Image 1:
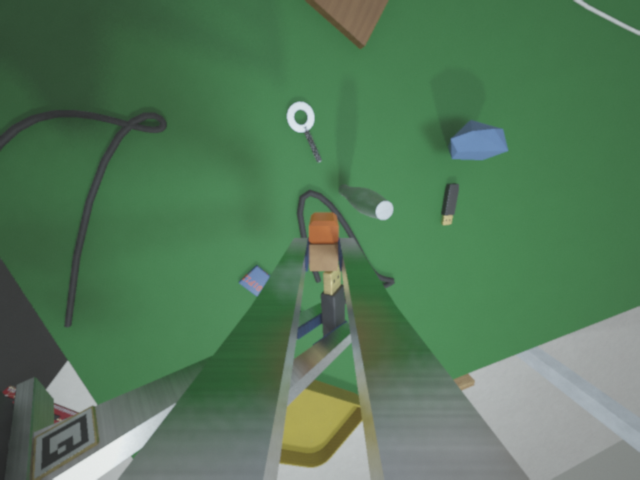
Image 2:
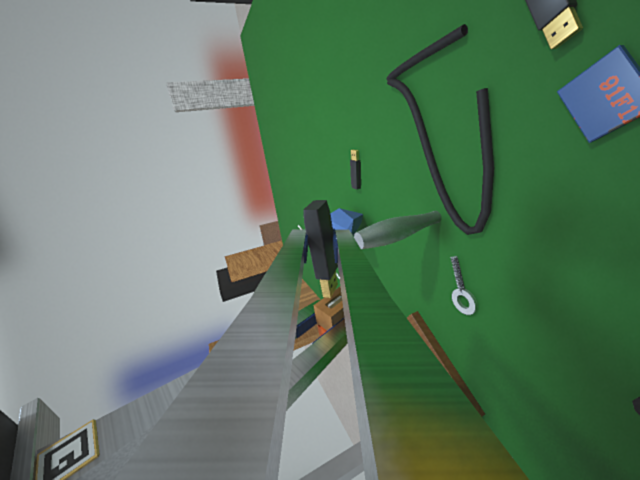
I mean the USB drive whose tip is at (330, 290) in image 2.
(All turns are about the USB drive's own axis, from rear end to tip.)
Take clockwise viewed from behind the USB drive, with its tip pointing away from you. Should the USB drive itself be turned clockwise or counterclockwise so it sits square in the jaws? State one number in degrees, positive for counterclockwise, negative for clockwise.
21.9

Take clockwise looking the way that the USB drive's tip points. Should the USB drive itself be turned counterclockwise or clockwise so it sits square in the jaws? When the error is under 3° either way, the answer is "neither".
Counterclockwise

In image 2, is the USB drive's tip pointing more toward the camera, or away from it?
Away

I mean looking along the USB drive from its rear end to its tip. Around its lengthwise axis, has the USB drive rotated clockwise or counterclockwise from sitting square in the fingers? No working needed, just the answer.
Clockwise
